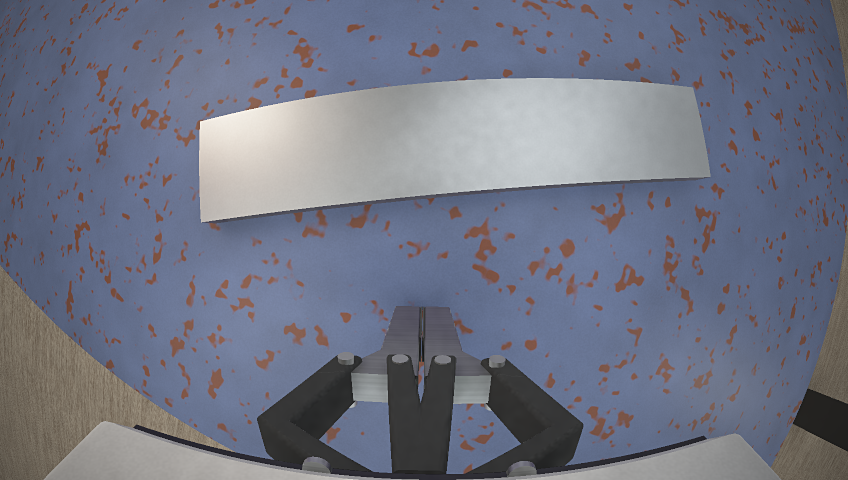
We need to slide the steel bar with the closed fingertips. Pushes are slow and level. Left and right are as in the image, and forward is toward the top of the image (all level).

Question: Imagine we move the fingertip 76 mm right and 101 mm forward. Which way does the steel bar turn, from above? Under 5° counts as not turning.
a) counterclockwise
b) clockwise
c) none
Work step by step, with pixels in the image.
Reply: The push goes from (422, 317) to (593, 80).
In the image, it goes mostly up.
The center of mass is at (470, 137).
The push's line passes right of the center of mass.
Pushing up, right of the center of mass, turns it counterclockwise.
Answer: a

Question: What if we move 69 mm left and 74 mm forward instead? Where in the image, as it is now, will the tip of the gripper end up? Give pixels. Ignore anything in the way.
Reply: (259, 137)

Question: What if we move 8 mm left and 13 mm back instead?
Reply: (401, 349)
